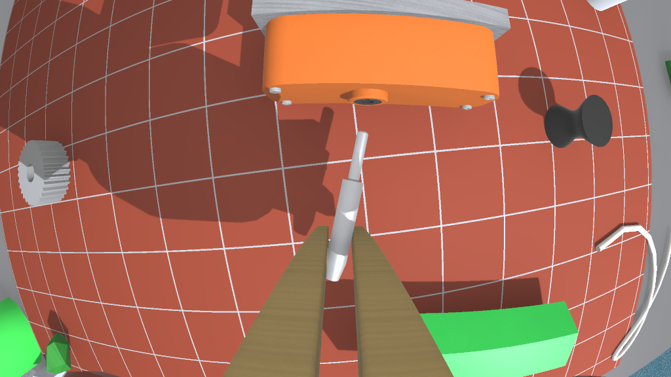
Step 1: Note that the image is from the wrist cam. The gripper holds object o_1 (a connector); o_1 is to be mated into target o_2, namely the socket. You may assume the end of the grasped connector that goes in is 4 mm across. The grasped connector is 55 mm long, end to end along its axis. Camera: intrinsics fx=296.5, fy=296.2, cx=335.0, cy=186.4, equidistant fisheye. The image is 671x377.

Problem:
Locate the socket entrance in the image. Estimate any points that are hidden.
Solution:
(367, 101)
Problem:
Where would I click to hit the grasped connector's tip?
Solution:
(363, 131)
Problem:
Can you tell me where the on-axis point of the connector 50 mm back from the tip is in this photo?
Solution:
(335, 266)
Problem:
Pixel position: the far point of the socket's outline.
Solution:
(367, 103)
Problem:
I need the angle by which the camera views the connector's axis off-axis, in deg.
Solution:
81°
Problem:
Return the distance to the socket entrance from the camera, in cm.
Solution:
10.8 cm
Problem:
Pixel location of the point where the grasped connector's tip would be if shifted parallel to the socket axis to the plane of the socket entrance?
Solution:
(363, 101)
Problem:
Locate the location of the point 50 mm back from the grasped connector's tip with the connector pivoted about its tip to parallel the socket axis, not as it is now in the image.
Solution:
(361, 267)
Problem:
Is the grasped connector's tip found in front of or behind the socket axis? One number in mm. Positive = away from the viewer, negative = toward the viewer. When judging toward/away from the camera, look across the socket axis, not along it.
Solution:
-0.3
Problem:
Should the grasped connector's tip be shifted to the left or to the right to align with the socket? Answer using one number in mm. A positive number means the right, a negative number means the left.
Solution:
1.7
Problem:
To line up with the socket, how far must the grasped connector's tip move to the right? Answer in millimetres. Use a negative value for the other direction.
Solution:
1.7
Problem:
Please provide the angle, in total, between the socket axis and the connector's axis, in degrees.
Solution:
12°
